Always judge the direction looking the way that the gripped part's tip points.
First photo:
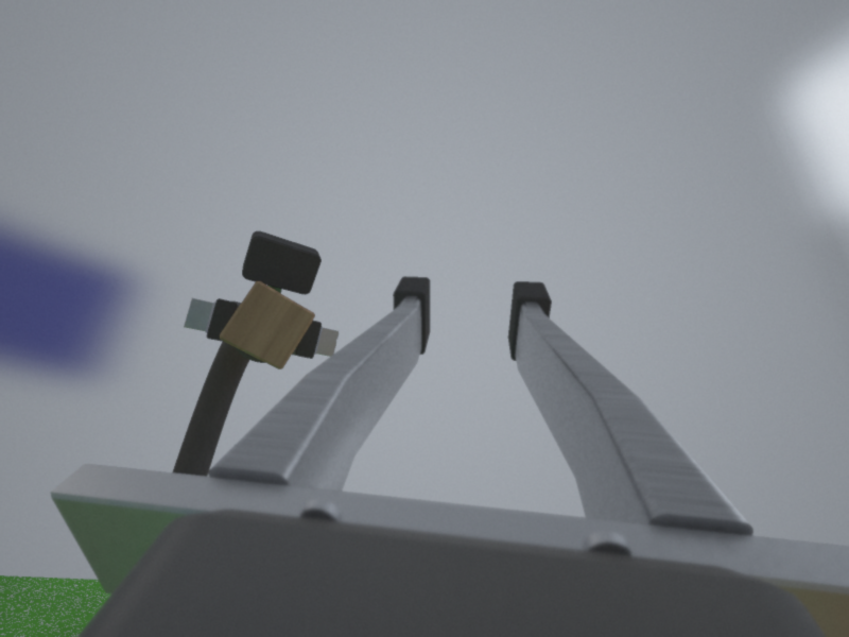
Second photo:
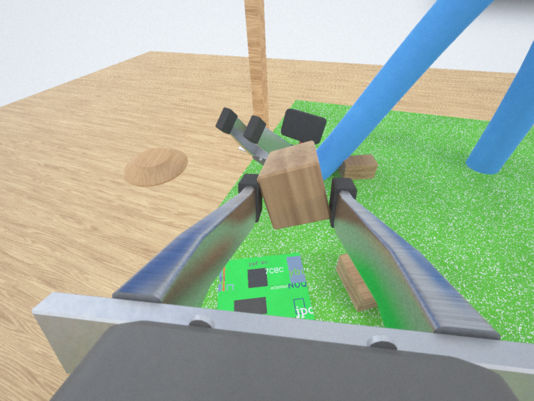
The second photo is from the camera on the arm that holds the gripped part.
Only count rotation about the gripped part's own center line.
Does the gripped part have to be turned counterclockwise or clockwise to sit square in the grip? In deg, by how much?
clockwise, 17°

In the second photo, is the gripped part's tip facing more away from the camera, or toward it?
away
